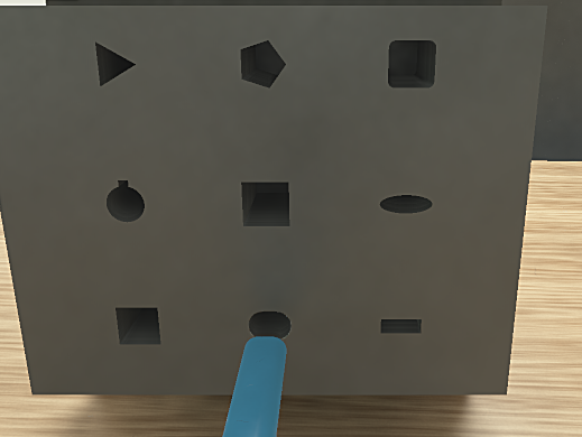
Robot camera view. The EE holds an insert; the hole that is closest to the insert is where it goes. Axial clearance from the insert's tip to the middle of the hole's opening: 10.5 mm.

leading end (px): [265, 350]
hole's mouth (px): [269, 326]
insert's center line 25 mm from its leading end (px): [251, 425]
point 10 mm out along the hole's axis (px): [265, 348]
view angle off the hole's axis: 32°
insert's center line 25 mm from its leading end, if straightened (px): [251, 424]
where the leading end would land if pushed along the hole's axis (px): [270, 326]
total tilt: 0°
